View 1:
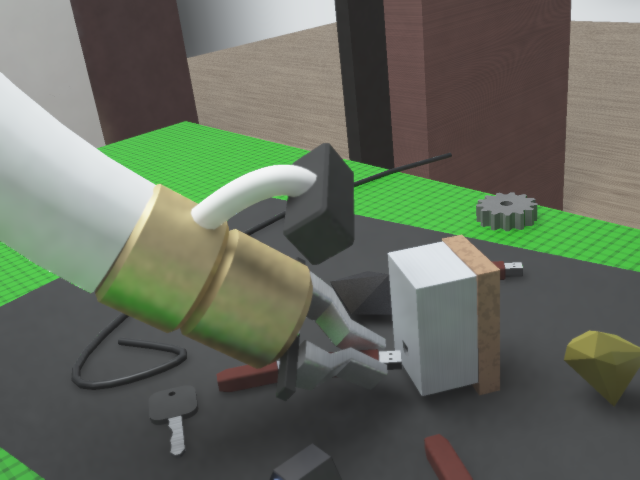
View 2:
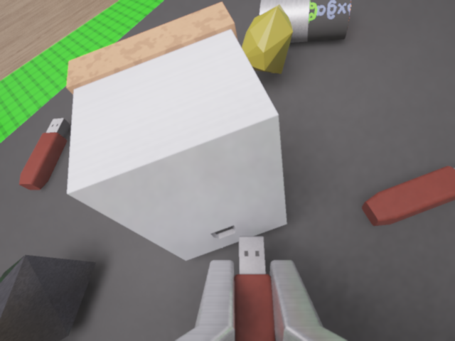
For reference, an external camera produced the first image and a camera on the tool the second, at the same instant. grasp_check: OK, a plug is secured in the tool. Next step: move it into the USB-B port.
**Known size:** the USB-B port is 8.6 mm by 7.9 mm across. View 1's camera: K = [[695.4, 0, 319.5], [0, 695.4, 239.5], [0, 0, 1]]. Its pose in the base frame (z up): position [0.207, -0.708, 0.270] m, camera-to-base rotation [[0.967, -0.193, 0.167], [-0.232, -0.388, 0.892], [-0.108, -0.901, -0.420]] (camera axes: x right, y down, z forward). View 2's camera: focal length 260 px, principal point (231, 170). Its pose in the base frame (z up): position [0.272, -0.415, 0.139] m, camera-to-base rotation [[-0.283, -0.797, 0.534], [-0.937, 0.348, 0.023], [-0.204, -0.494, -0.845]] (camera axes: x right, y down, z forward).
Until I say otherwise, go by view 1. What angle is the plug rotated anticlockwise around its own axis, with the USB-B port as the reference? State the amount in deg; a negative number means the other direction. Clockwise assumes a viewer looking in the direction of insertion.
-12

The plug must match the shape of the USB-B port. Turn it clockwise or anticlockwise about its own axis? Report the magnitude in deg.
Anticlockwise, 12°

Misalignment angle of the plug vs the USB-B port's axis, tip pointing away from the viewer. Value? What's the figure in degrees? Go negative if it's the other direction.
-14

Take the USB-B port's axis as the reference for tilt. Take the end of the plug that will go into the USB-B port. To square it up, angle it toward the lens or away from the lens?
Away from the lens

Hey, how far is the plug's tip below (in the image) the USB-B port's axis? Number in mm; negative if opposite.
5

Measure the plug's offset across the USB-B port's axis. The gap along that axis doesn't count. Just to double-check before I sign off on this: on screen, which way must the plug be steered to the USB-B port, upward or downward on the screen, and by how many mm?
Upward, 5 mm

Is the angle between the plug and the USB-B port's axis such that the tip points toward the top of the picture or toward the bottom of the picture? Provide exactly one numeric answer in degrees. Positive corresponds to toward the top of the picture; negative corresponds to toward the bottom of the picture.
-10

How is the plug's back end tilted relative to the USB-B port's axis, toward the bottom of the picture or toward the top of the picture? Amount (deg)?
Up, 10°

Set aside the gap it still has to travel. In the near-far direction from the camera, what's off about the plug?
It's too near the camera.

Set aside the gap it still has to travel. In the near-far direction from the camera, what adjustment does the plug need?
Move it farther from the camera.
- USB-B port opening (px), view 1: (405, 349)
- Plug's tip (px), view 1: (401, 360)
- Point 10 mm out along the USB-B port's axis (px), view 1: (388, 353)
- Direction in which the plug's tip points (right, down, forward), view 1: [0.99, -0.08, -0.10]
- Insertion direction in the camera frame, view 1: [0.97, -0.19, 0.17]
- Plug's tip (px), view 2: (250, 239)
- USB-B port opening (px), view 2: (224, 232)
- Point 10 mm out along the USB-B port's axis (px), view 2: (232, 260)
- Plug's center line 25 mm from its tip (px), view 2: (253, 323)
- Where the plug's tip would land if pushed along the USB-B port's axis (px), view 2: (245, 225)
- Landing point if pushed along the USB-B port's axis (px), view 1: (410, 358)
